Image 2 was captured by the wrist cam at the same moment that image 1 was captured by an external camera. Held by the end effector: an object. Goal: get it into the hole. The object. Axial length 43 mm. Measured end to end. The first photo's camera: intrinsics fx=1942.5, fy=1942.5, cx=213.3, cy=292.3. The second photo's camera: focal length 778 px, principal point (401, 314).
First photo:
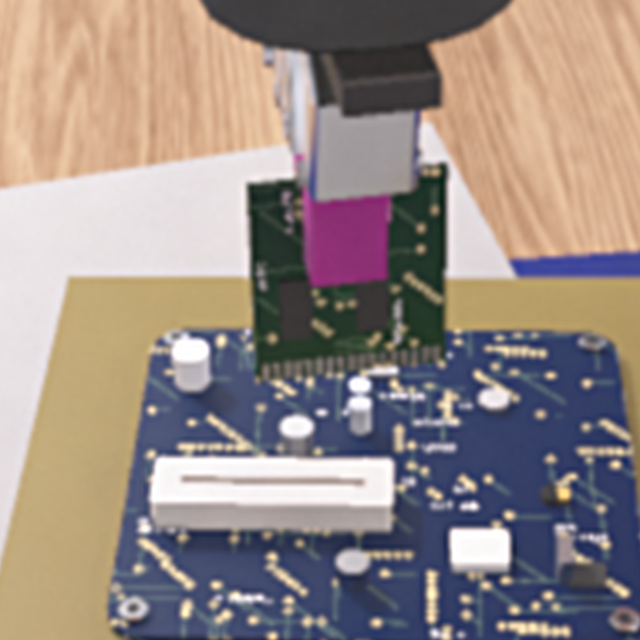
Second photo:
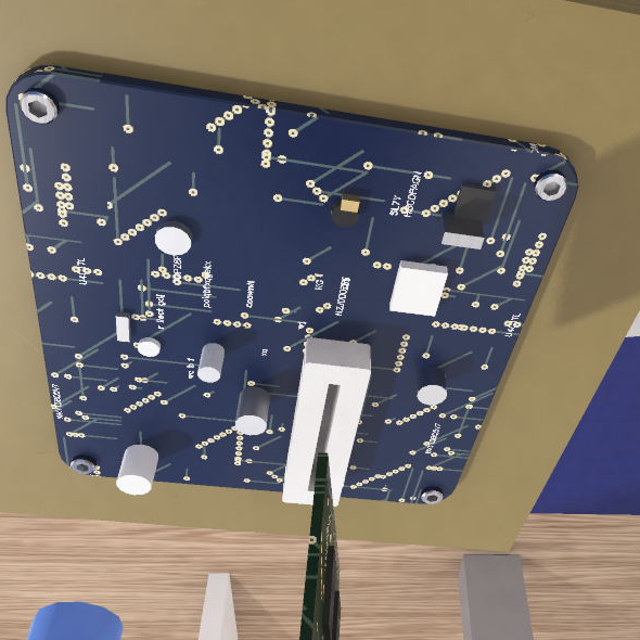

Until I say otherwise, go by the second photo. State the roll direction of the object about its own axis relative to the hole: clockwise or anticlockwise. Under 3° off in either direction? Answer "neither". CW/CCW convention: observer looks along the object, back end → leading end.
Anticlockwise
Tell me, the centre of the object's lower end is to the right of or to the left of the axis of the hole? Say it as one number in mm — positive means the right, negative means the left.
2.0
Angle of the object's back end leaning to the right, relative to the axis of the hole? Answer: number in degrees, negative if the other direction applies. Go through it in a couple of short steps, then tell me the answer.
Leading end at (330, 516)
20 mm back along its center line: (321, 628)
If it were straight, that would be at (325, 629)
The difference has a component of 4.4 px to the left
At about 6.52 px/mm, that's 4.4 / 6.52 = 0.7 mm
Its back end leans asin(0.7 / 20) = 2° that way, so its leading end points to the right
Final answer: -2
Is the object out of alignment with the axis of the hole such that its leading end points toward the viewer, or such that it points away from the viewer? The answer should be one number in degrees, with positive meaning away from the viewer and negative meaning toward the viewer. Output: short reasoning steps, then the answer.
Leading end at (330, 516)
20 mm back along its center line: (321, 628)
If it were straight, that would be at (325, 629)
The difference has a component of 0.3 px toward the viewer
At about 3.03 px/mm, that's 0.3 / 3.03 = 0.1 mm
Its back end leans asin(0.1 / 20) = 0° that way
Final answer: 0
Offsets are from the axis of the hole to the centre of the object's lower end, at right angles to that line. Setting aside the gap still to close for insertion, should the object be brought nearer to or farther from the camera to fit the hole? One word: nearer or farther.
farther
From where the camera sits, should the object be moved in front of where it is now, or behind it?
behind
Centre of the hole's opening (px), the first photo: (272, 480)
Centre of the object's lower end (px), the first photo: (350, 370)
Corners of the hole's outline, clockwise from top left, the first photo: (180, 475), (365, 477), (365, 486), (179, 483)
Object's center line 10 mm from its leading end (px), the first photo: (349, 327)
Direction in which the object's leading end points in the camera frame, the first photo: [0.05, 0.82, 0.57]
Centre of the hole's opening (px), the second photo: (322, 441)
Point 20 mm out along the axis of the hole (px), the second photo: (318, 523)
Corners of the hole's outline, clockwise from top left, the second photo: (328, 383), (340, 385), (317, 491), (307, 491)
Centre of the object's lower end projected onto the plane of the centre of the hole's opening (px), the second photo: (335, 392)
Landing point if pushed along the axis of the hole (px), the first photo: (352, 483)
